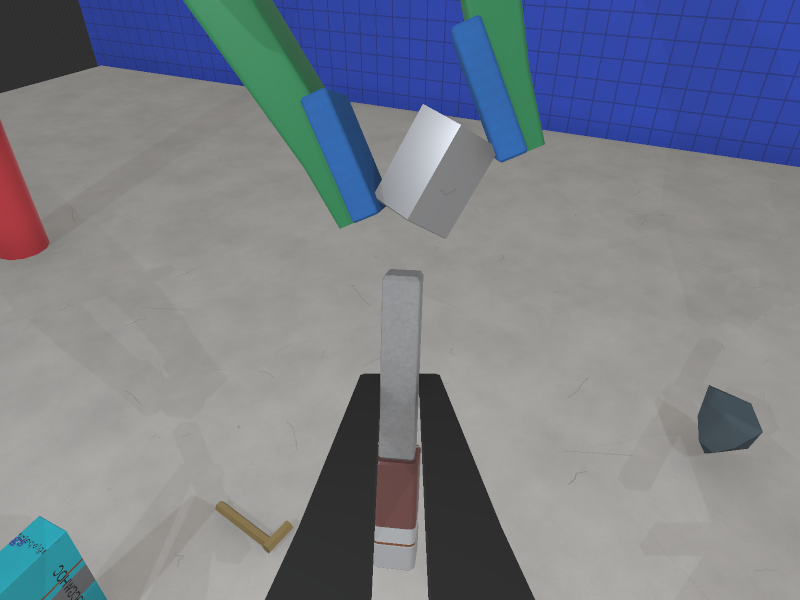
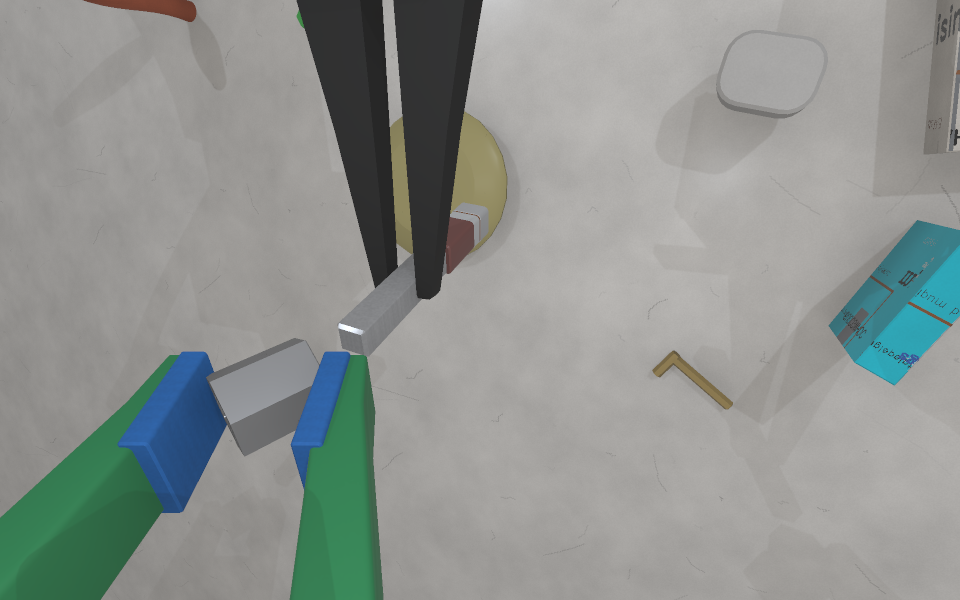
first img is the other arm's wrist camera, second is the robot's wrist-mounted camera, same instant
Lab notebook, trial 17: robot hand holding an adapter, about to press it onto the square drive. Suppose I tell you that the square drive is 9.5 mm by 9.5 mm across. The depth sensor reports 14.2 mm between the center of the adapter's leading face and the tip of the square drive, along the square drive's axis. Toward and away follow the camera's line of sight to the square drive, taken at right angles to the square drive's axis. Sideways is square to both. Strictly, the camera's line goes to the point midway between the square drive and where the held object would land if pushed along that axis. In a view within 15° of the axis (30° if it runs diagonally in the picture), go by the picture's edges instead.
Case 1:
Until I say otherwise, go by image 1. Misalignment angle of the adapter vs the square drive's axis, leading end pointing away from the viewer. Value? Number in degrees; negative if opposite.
2
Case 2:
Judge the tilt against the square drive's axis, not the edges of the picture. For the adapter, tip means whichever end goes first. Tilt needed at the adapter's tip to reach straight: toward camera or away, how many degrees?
Toward, 2°
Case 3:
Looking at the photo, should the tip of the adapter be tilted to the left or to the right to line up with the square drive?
To the right.
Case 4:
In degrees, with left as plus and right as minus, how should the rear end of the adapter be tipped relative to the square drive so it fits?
+28°
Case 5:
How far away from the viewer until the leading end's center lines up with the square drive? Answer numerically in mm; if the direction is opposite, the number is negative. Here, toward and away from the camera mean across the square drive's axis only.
0
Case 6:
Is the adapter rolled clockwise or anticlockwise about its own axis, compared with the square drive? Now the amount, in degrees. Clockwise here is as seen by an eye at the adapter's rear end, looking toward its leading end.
0°
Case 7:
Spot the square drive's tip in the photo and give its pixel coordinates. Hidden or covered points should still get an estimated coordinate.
(403, 272)
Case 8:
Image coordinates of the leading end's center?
(411, 215)
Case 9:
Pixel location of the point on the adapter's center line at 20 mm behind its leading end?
(453, 141)
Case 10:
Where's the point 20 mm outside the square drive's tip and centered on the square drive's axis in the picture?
(405, 191)
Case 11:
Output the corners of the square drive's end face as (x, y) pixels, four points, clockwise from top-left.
(389, 268), (420, 270), (417, 277), (385, 275)
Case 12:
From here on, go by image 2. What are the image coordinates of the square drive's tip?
(351, 342)
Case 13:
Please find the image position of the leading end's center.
(315, 372)
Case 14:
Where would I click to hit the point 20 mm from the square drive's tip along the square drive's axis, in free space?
(305, 388)
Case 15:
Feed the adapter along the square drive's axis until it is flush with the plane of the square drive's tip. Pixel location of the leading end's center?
(347, 341)
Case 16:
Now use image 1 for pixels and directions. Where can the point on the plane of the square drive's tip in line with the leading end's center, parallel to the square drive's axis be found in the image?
(409, 273)
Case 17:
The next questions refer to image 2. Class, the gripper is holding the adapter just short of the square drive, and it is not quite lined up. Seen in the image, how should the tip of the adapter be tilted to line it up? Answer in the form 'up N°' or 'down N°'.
up 20°
